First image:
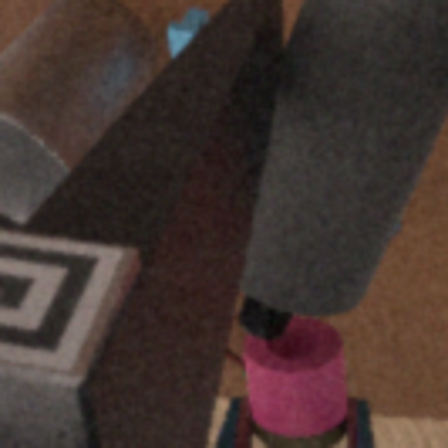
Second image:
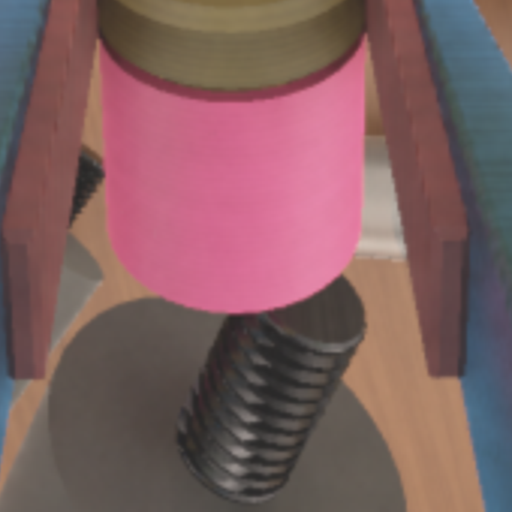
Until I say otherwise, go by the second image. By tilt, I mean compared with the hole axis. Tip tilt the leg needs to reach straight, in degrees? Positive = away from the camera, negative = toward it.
-2°

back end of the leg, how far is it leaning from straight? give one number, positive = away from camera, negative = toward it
-2°

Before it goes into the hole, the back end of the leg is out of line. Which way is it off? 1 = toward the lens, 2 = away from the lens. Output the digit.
1

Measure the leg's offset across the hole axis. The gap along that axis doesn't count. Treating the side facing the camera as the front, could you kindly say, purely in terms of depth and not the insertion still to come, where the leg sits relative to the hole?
In front of it

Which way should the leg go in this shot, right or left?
It should go left.

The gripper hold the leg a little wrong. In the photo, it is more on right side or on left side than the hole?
Right side

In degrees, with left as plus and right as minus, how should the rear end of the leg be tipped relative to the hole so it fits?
-22°

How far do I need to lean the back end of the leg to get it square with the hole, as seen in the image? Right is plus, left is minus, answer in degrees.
22°

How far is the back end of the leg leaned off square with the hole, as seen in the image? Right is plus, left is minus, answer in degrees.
-22°
